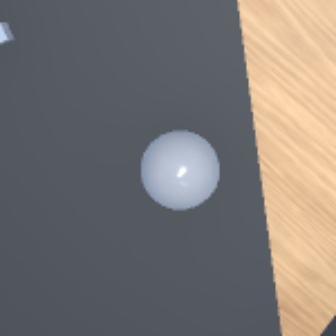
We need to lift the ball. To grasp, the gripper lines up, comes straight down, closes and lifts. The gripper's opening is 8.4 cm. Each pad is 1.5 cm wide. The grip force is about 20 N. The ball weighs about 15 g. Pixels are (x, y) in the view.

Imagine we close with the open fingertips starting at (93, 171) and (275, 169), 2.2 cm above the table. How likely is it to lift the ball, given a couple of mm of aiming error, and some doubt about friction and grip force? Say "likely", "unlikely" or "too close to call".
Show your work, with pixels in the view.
Way in: clear.
The fingers overlap it by 1.5 cm from their tips.
Width at the pads: 3.4 cm
Once gripped, the pads press on it about 10° from head-on.
Weight: about 15 g
Center of mass: (180, 170), 0.1 cm horizontally from the middle of where it's gripped
The pads can hold that.
Answer: likely
